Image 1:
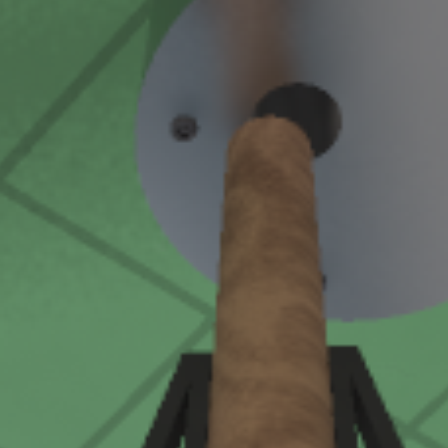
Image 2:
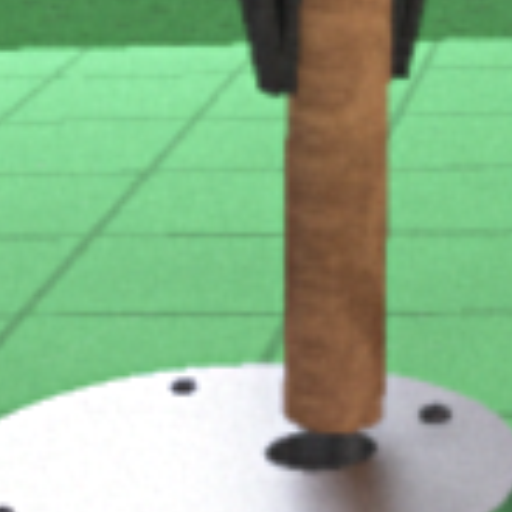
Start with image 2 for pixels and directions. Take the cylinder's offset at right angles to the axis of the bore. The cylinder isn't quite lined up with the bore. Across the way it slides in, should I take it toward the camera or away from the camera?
toward
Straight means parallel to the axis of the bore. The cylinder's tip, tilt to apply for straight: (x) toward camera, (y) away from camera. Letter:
x
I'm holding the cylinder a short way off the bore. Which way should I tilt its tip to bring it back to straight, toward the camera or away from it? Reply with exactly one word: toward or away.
toward
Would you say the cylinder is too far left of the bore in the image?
No
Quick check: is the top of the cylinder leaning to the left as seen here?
No.
